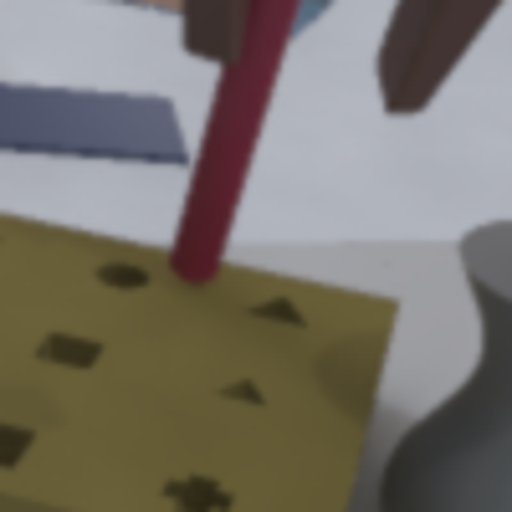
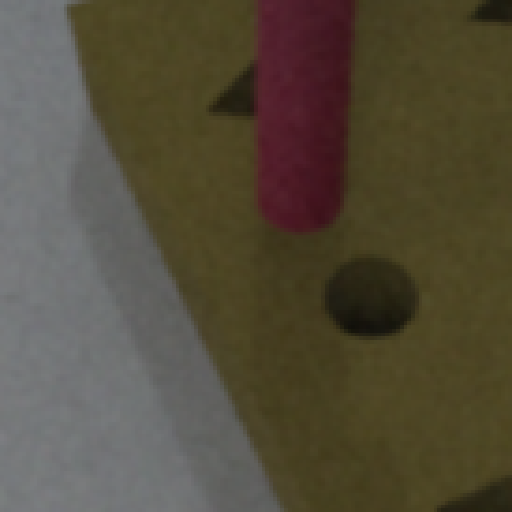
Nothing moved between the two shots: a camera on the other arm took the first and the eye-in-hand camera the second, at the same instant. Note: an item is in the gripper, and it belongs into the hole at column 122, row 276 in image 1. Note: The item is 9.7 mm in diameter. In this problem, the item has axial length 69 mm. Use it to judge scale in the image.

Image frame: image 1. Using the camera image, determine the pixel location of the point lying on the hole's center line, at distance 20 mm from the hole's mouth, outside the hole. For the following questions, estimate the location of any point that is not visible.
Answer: [134, 175]

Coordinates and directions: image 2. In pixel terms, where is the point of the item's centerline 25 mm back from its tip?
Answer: [305, 40]

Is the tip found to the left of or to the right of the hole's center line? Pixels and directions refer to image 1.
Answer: right

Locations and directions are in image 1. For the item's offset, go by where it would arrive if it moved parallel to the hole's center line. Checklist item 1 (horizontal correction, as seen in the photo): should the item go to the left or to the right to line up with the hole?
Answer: Left

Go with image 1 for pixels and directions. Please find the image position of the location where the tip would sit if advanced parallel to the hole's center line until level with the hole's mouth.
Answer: [189, 284]

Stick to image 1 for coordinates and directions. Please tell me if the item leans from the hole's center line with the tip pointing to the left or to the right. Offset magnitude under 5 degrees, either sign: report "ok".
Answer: left

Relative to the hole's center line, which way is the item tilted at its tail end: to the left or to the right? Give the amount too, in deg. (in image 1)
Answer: right, 6 degrees

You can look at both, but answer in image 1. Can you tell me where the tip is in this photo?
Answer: [191, 272]

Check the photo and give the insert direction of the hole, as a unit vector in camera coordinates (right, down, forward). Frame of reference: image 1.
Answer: [-0.10, 0.83, 0.55]

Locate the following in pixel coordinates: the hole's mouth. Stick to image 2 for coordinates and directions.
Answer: [371, 297]

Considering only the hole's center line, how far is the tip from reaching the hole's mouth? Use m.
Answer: 0.002 m

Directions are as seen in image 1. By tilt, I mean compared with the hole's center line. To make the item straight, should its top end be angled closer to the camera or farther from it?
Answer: It should be angled farther from the camera.

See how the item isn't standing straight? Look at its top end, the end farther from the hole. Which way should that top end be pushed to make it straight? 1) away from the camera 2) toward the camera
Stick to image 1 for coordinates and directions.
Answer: 1

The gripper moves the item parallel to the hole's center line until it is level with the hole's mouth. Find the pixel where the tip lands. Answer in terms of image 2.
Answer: [300, 218]

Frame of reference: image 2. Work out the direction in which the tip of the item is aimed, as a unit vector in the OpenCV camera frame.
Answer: [-0.12, 0.58, 0.81]

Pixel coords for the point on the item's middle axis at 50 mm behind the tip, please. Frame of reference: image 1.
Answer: [264, 18]

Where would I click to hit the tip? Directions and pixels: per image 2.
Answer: [299, 207]
